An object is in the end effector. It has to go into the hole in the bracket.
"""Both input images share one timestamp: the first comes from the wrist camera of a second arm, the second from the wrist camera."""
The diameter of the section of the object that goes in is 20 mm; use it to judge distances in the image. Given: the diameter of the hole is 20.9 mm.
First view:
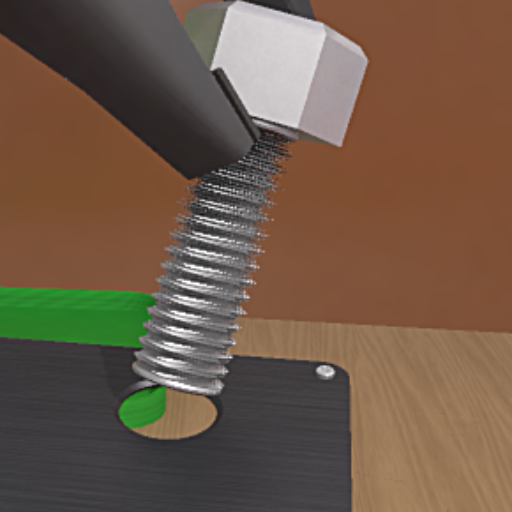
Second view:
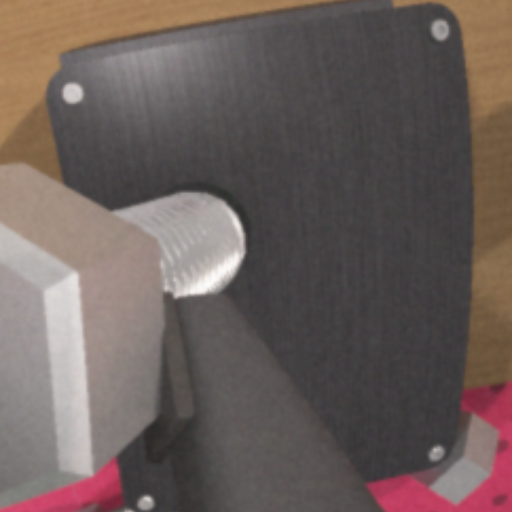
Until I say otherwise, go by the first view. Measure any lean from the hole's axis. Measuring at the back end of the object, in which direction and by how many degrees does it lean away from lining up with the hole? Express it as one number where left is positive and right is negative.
-15°
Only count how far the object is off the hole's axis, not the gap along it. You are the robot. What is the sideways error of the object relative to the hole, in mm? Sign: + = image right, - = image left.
+2 mm
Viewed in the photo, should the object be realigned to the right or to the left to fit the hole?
Left
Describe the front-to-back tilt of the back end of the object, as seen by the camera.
Leaning away from the camera
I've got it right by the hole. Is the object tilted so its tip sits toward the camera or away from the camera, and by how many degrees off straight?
Tip toward the camera, 21°
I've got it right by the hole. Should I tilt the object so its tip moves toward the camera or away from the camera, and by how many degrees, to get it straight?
Tip away from the camera, 21°
